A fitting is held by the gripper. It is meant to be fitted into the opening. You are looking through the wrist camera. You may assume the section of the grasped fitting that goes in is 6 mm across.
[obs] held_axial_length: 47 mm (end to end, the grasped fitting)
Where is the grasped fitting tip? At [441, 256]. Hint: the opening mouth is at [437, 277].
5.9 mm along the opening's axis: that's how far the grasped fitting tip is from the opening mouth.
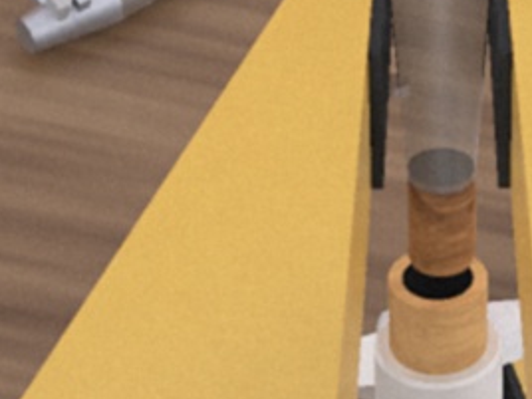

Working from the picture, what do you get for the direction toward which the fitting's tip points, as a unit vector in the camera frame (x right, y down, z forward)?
[0.00, 0.93, 0.36]
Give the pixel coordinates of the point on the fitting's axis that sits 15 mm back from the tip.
[440, 112]
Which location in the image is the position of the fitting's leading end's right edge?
[474, 255]
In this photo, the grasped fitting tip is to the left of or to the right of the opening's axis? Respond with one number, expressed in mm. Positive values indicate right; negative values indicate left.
0.4
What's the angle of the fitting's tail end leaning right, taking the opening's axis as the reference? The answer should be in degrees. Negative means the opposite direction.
0.0
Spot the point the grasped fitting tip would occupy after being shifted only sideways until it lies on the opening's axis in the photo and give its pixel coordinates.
[437, 224]
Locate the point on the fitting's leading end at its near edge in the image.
[441, 276]
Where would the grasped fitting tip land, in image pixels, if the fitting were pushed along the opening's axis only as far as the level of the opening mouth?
[441, 309]
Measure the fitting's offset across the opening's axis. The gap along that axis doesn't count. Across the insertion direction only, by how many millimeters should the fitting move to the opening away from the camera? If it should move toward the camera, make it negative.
+4.7 mm
